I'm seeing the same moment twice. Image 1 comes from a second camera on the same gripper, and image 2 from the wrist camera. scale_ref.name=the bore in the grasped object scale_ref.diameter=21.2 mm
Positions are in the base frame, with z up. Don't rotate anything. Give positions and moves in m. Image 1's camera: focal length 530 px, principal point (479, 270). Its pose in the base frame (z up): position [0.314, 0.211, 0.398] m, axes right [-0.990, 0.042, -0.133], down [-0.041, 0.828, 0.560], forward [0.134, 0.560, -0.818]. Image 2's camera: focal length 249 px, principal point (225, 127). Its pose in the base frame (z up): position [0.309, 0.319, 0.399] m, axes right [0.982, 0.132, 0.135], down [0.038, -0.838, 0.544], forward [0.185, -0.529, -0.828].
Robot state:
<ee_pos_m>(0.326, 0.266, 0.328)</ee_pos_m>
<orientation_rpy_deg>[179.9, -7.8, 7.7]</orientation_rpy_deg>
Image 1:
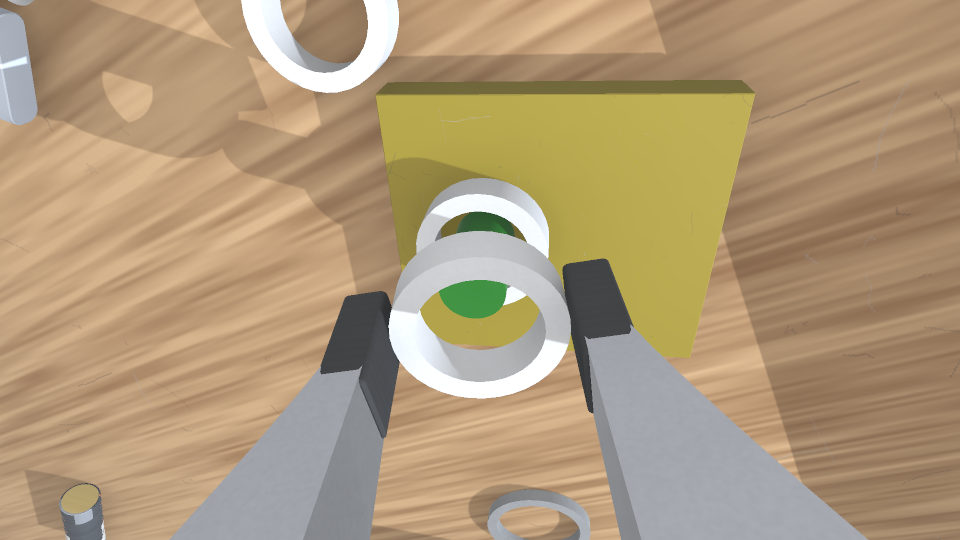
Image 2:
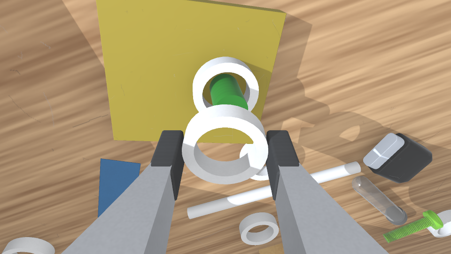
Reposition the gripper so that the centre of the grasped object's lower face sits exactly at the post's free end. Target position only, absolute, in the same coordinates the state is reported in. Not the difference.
(0.329, 0.272, 0.317)

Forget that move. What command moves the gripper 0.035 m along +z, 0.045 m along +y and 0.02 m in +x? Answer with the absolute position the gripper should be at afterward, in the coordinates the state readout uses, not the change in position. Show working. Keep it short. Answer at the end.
Now at (0.326, 0.266, 0.328)
Move by (0.020, 0.045, 0.035)
x: 0.326 + 0.020 = 0.346
y: 0.266 + 0.045 = 0.311
z: 0.328 + 0.035 = 0.363
So: (0.346, 0.311, 0.363)
